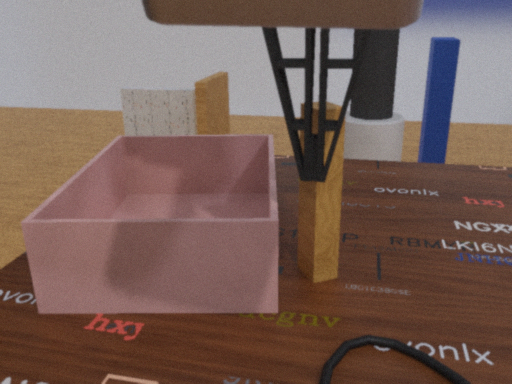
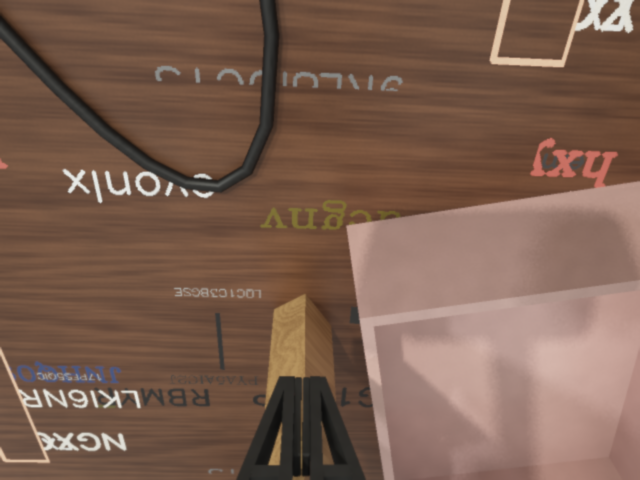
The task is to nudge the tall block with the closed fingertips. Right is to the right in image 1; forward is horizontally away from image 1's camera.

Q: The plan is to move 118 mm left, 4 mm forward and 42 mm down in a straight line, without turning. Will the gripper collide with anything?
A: Yes
